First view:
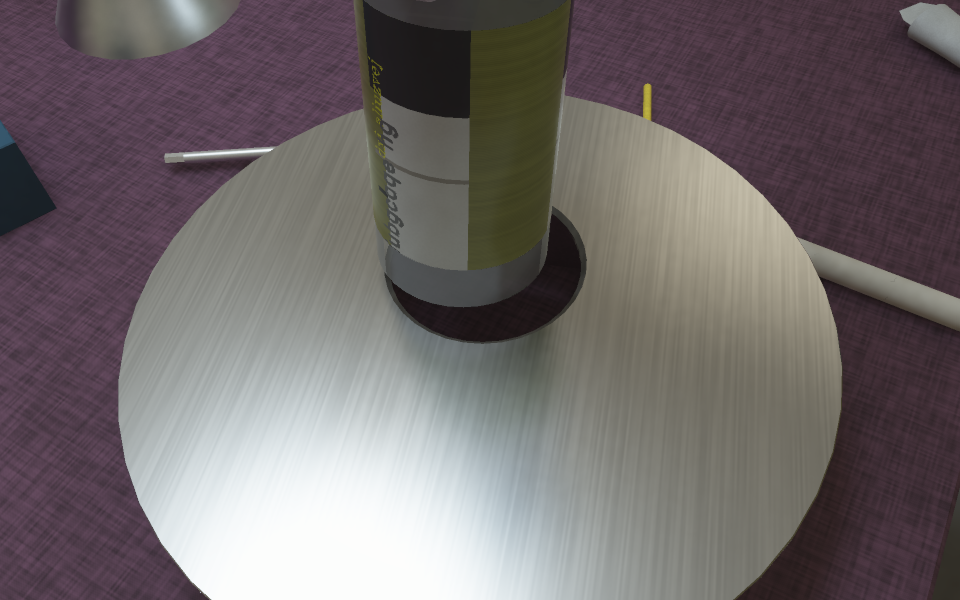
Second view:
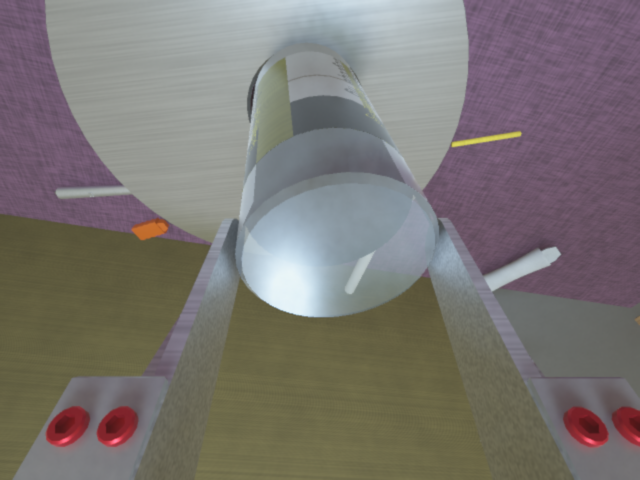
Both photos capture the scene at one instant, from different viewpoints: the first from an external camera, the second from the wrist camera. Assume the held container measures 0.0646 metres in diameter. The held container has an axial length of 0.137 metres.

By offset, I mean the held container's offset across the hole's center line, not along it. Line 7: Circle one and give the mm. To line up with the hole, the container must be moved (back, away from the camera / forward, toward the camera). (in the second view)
Back, away from the camera, 9.2 mm

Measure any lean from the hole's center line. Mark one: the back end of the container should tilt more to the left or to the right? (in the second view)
left

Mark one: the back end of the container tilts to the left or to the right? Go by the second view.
right

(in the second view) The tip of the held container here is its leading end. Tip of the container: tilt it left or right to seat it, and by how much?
Right by 6°
